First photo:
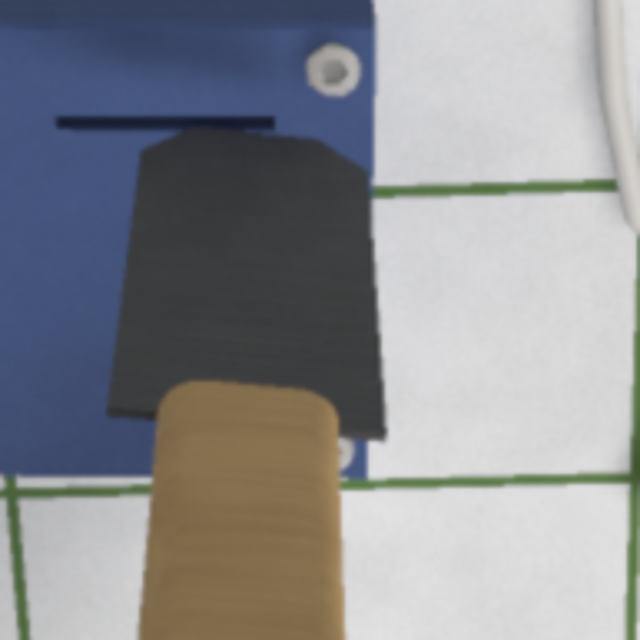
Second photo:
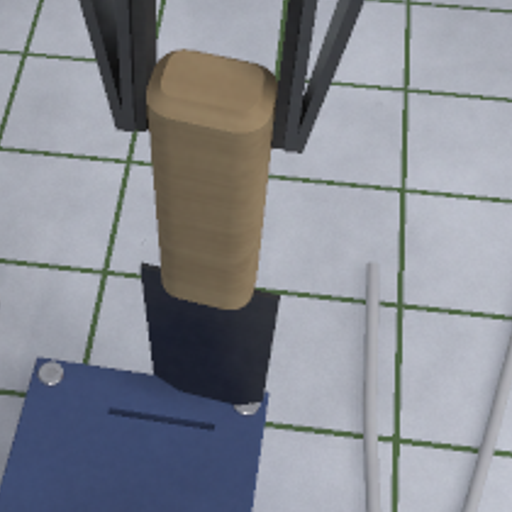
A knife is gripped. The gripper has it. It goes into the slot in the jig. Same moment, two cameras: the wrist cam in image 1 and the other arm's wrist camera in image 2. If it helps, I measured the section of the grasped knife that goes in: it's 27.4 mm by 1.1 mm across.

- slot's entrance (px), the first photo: (165, 123)
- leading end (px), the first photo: (255, 134)
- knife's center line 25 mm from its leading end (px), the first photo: (252, 234)
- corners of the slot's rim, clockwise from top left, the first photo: (55, 115), (275, 116), (275, 130), (55, 130)
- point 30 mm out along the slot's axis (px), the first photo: (152, 208)
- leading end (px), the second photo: (208, 397)
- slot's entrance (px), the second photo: (161, 419)
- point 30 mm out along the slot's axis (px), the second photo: (159, 361)
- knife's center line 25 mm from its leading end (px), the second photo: (208, 358)
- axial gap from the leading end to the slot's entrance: 11 mm
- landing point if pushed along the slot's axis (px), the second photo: (206, 417)
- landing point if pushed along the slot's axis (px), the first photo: (256, 105)
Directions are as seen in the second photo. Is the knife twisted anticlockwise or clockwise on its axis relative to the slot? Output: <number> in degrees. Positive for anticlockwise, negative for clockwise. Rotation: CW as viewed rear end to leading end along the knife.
-6
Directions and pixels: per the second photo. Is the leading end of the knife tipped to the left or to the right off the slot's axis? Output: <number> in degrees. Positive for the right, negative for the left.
+1
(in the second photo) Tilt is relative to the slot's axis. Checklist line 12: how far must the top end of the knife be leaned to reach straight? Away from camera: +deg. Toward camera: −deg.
7°
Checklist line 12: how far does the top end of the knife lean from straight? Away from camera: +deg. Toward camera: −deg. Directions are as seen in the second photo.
-7°
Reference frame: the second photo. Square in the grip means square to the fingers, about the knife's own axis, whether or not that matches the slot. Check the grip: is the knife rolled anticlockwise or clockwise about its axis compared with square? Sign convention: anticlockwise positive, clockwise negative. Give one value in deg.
-6
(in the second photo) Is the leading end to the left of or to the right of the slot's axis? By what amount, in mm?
12 mm right
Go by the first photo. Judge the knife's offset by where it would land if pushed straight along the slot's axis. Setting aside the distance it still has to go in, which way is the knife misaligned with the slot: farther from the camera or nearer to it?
Nearer
